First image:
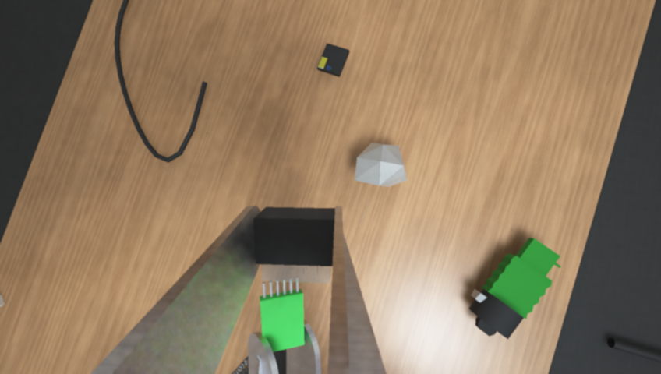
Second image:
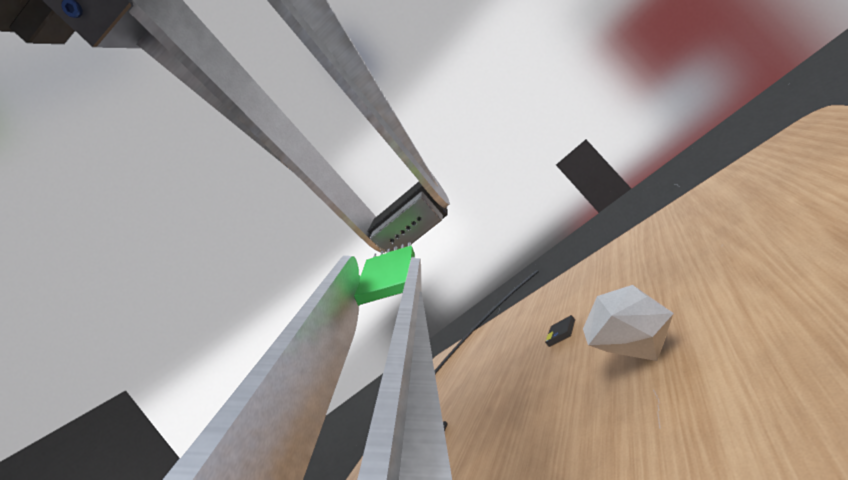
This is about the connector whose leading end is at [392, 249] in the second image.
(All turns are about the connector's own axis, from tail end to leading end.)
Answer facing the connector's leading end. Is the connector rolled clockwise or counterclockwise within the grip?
Clockwise
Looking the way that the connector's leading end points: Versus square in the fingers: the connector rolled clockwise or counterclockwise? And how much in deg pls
Counterclockwise, 19°
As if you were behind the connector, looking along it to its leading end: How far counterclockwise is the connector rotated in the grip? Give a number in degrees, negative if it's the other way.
+19
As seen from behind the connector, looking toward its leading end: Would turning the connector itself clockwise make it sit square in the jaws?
Yes
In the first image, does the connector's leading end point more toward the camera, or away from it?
Toward
